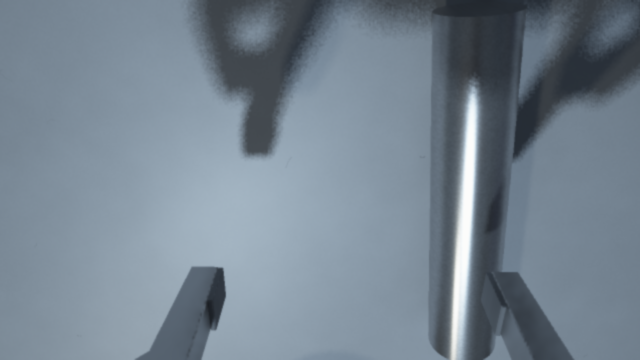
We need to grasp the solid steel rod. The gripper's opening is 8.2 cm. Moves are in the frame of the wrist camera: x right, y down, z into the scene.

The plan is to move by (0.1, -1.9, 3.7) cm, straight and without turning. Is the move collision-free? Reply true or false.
false
